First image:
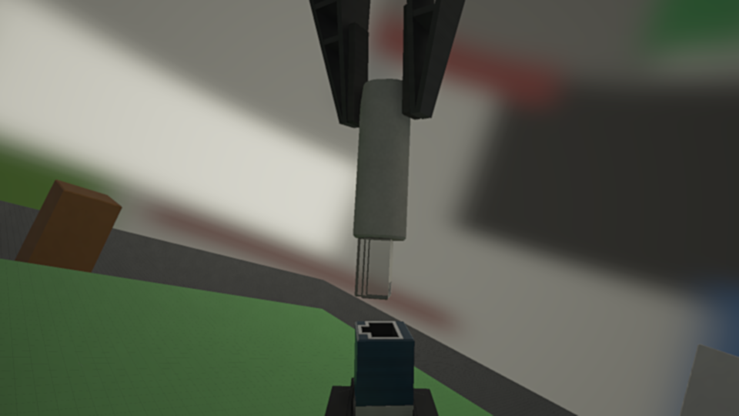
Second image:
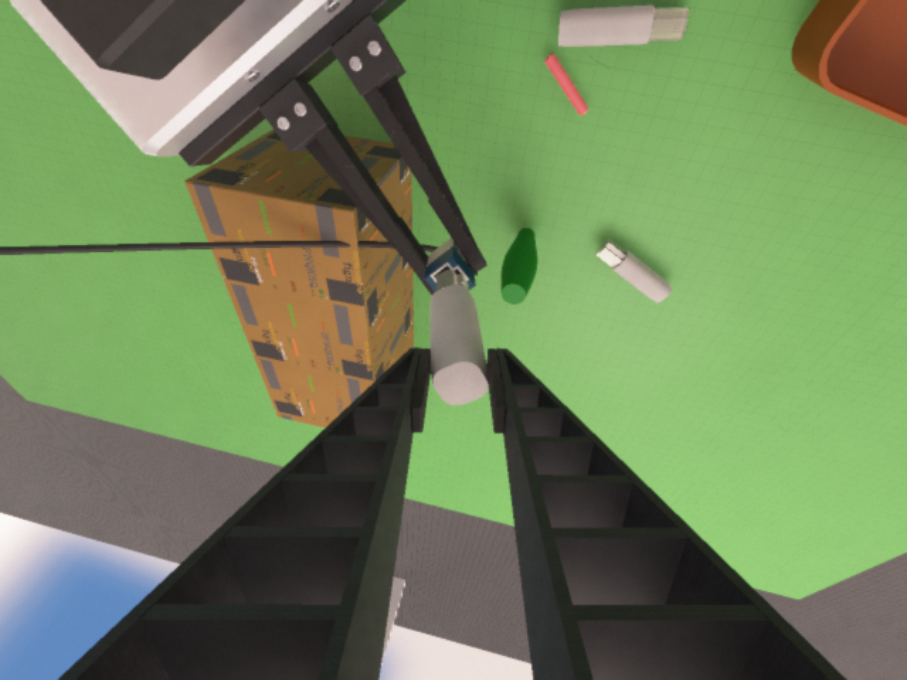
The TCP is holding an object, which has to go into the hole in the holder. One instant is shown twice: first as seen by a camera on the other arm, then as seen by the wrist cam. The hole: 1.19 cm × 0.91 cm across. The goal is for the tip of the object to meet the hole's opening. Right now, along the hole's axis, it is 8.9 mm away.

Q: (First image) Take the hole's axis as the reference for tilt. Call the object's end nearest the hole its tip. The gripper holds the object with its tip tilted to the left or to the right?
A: The tip is tilted to the left.
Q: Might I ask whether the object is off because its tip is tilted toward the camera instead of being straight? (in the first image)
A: Yes
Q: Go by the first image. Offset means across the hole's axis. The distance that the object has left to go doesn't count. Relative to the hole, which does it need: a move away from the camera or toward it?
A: away
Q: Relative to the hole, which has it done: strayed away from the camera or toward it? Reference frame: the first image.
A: toward
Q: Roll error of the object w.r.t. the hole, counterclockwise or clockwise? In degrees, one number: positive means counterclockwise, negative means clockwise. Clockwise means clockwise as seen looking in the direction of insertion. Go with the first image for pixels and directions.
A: -12
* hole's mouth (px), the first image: (382, 329)
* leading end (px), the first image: (376, 296)
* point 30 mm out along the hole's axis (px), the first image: (385, 215)
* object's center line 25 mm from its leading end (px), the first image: (381, 201)
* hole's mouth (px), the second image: (450, 282)
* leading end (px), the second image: (451, 284)
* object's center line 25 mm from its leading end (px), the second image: (454, 319)
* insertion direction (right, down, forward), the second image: [-0.02, -0.47, 0.89]
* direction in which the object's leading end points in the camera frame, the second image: [-0.07, -0.57, 0.82]
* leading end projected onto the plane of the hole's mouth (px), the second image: (451, 276)
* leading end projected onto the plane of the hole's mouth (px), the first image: (376, 331)
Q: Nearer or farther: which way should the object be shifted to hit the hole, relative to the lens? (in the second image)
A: Farther
